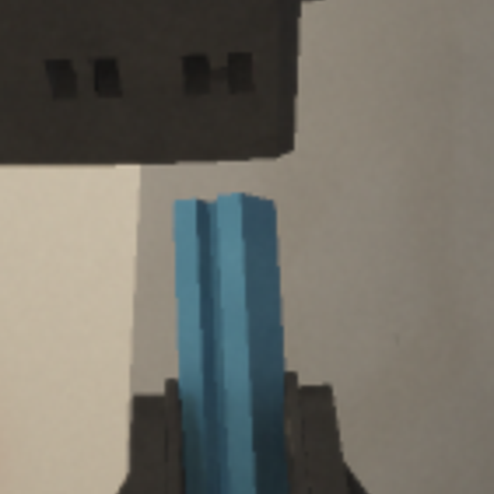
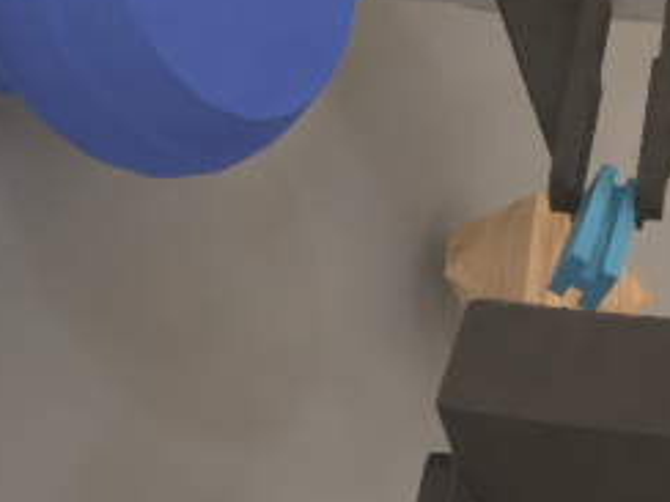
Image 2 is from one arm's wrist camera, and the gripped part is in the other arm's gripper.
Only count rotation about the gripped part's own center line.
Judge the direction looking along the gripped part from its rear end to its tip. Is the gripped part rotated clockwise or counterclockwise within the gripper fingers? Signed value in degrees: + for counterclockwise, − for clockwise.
29
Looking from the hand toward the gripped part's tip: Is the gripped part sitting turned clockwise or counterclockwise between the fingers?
counterclockwise
